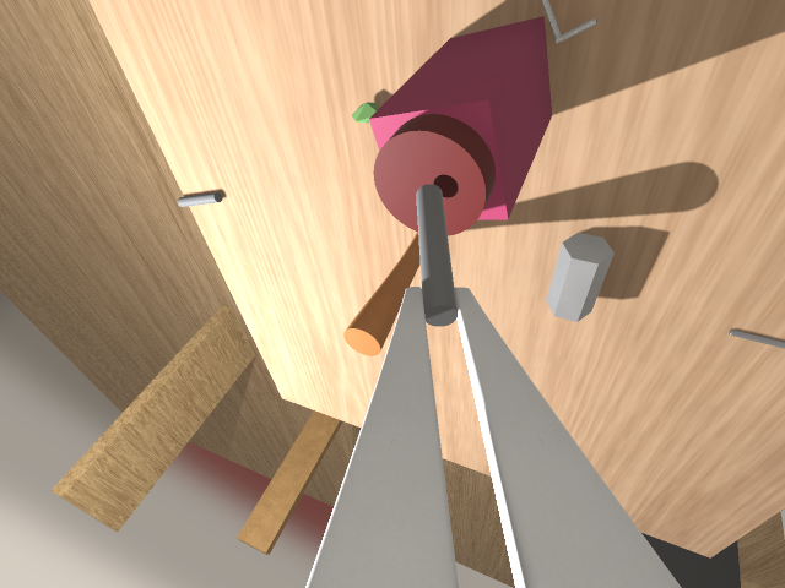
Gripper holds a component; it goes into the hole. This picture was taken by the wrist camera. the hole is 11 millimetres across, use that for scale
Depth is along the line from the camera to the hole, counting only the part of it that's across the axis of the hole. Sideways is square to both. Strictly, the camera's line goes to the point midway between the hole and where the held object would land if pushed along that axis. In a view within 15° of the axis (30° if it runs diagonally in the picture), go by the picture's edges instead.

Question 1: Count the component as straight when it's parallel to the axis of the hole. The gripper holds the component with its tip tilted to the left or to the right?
The tip is tilted to the left.
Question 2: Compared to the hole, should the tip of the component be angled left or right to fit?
Right.
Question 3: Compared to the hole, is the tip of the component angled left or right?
Left.
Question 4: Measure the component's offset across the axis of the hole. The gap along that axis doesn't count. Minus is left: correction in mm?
3.8 mm
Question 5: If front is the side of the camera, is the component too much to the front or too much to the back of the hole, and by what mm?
Too much to the front, 3.2 mm.
